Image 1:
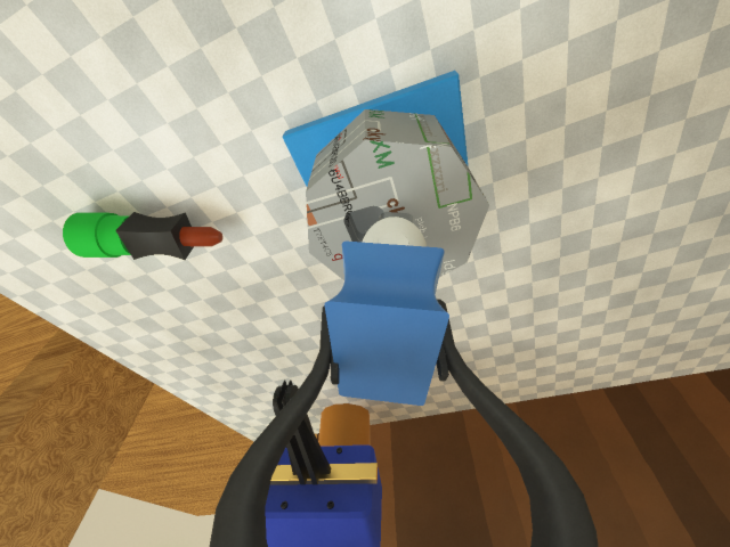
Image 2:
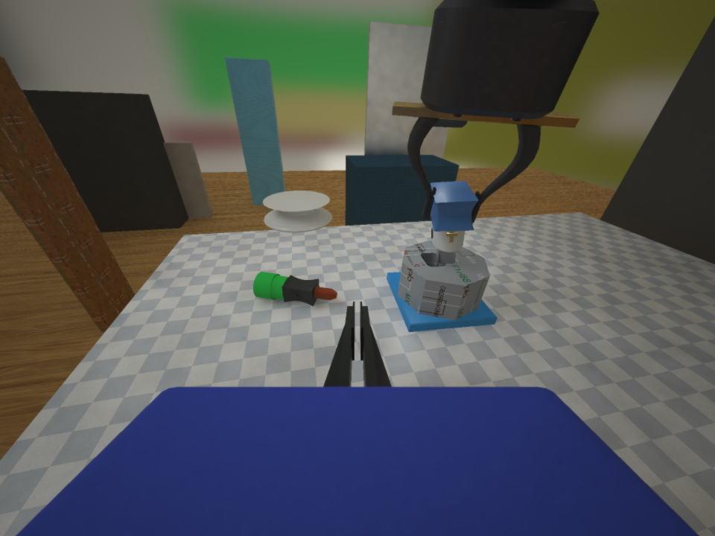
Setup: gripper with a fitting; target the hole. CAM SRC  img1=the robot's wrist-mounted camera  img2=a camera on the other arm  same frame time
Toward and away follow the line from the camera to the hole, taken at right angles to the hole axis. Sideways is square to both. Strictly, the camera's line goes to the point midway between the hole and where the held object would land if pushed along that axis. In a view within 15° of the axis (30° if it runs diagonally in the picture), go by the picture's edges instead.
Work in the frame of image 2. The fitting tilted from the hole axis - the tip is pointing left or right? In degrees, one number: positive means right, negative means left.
7
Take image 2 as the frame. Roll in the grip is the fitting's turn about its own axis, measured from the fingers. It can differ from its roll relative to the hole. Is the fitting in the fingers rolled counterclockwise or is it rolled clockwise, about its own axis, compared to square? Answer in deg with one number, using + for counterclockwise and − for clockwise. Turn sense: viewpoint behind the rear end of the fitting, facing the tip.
0
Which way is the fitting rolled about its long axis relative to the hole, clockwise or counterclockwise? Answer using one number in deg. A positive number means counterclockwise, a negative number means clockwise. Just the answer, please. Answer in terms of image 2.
-17
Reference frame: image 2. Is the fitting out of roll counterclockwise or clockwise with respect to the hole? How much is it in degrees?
clockwise, 17 degrees
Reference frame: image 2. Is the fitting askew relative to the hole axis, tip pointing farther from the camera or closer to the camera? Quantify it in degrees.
farther, 3 degrees
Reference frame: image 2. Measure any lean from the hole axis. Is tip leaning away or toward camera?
away
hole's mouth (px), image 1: (369, 232)
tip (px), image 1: (395, 233)
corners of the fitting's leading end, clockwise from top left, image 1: (380, 211), (414, 213), (409, 252), (379, 250)
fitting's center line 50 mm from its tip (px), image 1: (386, 324)
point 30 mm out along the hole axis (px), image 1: (370, 278)
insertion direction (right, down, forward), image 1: [0.00, -0.68, 0.74]
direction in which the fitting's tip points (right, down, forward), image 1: [0.13, -0.70, 0.71]
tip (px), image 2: (445, 257)
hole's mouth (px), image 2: (432, 259)
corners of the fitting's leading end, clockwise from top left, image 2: (436, 252), (451, 251), (455, 263), (438, 263)
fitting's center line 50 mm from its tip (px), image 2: (450, 207)
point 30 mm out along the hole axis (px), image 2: (438, 230)
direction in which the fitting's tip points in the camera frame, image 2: [0.10, 0.83, 0.54]
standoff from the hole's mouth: 2.7 mm
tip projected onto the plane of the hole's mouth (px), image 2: (444, 260)
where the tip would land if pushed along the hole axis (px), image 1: (395, 229)
